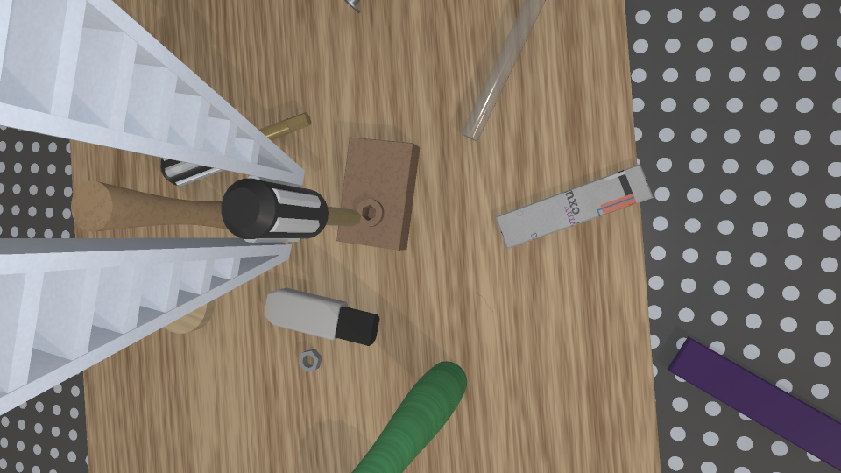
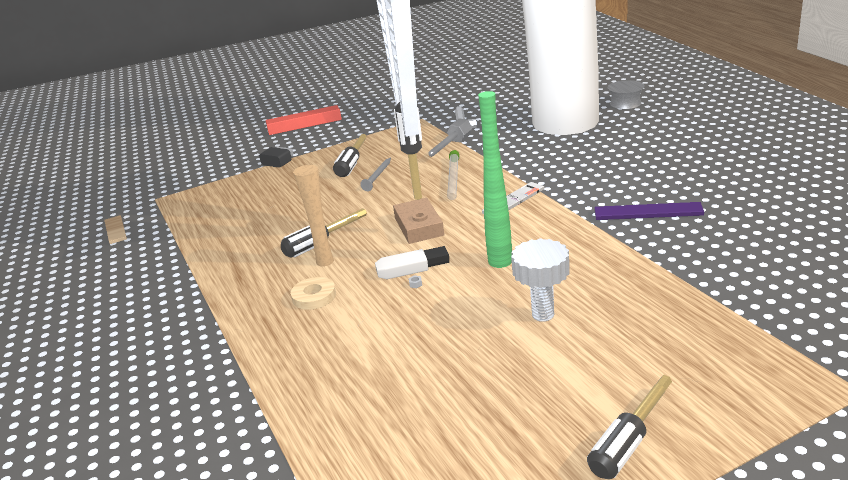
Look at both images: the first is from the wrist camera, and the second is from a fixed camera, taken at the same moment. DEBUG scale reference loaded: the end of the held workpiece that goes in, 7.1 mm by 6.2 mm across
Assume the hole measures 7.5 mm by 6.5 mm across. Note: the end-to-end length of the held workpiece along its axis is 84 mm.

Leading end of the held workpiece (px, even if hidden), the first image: (354, 218)
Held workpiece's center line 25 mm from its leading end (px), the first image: (329, 216)
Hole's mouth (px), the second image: (419, 214)
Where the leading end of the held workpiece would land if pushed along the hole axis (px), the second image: (420, 216)
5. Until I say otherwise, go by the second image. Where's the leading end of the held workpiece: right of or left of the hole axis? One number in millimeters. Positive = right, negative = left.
0.6
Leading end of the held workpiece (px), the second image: (418, 198)
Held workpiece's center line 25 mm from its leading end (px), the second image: (414, 171)
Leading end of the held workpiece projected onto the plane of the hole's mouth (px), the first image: (368, 219)
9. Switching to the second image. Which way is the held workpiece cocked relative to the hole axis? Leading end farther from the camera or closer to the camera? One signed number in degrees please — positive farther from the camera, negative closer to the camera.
0
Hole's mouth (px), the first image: (368, 212)
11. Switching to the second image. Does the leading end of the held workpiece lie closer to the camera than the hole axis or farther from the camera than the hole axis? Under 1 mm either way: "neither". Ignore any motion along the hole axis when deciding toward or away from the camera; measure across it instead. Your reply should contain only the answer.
Closer
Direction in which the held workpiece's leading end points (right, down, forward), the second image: [0.12, 0.86, 0.50]
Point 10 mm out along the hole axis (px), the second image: (418, 204)
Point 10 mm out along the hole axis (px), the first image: (361, 211)
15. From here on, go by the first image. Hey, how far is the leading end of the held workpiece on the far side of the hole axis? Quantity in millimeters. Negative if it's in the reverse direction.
0.1
